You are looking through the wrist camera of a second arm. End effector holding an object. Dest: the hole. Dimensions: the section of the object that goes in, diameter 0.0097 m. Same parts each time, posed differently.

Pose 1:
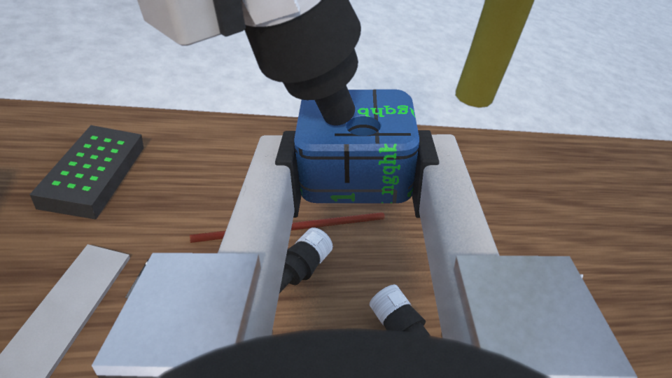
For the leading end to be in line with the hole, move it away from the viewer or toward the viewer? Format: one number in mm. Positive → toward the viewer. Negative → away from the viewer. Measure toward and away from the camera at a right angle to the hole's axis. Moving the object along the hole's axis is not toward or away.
1.5
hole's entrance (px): (363,125)
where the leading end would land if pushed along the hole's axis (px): (340,122)
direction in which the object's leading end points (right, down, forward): [0.31, 0.53, 0.79]

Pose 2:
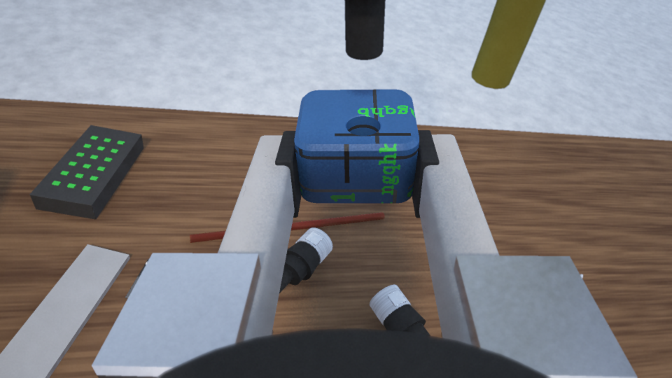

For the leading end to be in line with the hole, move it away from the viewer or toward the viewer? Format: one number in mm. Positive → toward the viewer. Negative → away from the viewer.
0.0
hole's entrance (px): (363,125)
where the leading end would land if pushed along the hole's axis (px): (363,125)
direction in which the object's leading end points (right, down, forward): [0.03, 0.73, 0.68]

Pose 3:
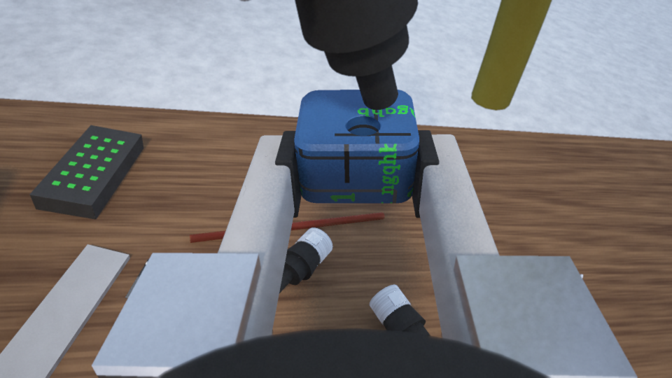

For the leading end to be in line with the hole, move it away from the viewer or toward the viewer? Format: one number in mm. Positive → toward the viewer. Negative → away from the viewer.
-1.9
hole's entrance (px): (363,125)
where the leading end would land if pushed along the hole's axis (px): (379,129)
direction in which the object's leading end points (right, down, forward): [0.28, 0.57, 0.77]

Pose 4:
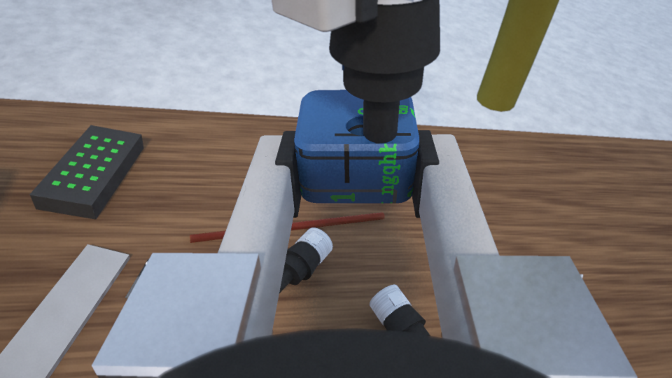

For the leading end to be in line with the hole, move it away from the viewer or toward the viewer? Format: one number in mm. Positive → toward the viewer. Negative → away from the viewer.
-4.3
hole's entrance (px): (363,125)
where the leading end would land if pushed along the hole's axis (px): (380,133)
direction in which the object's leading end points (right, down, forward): [0.03, 0.73, 0.68]

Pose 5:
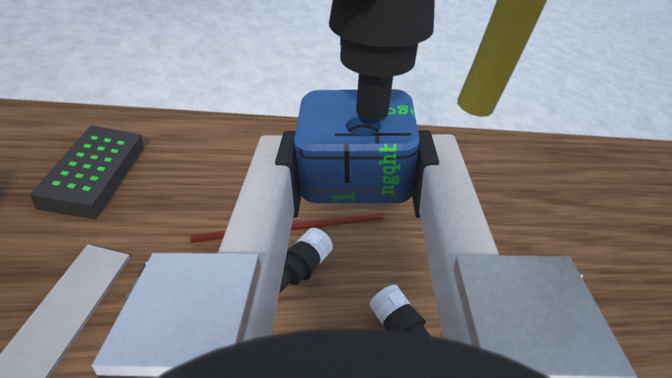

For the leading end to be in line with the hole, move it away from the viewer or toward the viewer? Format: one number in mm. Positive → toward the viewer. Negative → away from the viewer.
4.4
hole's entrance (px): (363,125)
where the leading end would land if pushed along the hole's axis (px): (372,116)
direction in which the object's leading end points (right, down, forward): [-0.03, 0.75, 0.67]

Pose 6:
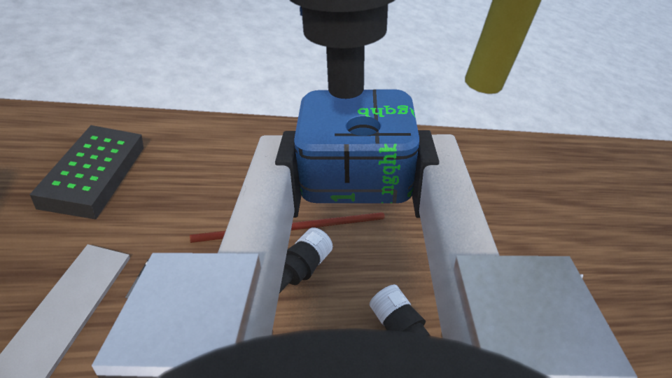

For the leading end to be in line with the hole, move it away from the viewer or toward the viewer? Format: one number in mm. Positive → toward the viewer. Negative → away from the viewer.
-2.2
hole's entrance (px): (363,125)
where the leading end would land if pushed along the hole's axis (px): (346,129)
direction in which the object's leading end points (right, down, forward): [0.03, 0.73, 0.68]

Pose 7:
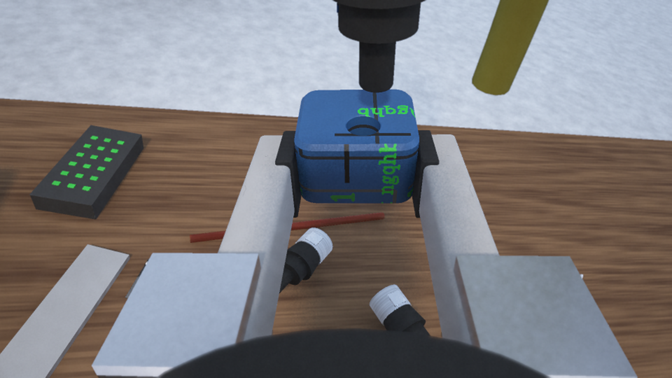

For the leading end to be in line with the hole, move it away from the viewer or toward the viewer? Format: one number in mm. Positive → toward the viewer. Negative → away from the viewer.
3.8
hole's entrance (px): (363,125)
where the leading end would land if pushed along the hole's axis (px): (374,117)
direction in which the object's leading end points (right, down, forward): [0.03, 0.73, 0.68]

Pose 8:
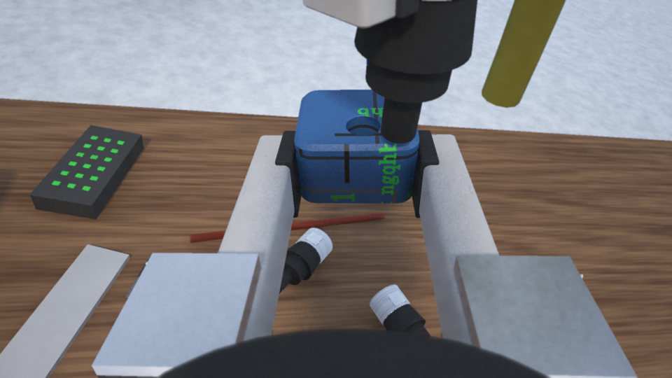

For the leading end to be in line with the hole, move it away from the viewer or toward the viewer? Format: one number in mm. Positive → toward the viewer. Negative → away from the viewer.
-7.8
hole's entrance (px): (363,125)
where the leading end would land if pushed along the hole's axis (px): (397,142)
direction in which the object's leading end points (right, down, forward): [-0.03, 0.70, 0.71]
